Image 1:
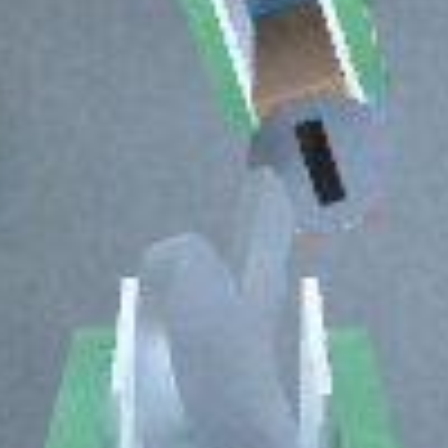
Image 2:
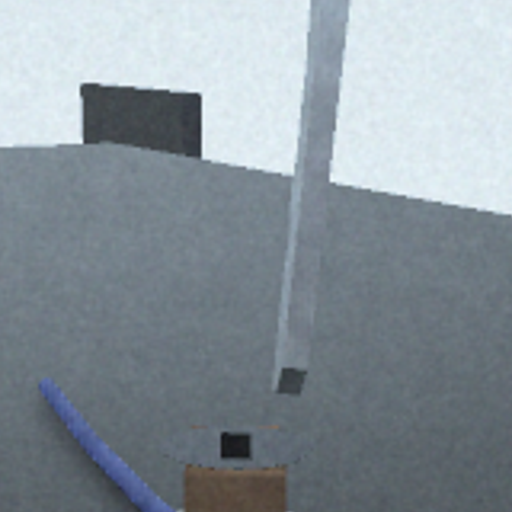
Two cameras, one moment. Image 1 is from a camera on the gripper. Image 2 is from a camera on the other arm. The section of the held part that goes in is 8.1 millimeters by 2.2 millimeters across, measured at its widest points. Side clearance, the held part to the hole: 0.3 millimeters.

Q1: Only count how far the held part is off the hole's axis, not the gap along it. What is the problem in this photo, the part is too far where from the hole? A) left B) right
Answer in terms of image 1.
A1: A
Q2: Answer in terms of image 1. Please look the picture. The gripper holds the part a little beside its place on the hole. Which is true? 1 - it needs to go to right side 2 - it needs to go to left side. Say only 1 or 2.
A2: 1
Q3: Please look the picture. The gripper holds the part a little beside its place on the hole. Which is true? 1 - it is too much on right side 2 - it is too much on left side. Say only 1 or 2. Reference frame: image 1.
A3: 2
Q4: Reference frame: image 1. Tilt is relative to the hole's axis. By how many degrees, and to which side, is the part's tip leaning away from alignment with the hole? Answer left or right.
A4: 4 degrees, right
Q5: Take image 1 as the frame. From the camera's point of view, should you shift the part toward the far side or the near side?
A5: The near side
